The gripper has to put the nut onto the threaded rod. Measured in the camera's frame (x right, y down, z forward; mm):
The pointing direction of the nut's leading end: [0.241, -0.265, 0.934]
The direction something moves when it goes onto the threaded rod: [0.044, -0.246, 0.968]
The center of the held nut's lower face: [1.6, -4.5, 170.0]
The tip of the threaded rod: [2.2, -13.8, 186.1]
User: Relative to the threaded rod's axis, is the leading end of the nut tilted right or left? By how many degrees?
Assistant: right, 11 degrees
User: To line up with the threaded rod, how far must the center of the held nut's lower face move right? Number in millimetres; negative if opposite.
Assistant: 0
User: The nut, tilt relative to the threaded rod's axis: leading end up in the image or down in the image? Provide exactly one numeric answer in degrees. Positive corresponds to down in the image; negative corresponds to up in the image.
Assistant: -2
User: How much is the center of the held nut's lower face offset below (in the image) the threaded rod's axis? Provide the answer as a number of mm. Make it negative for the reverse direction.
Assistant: 5
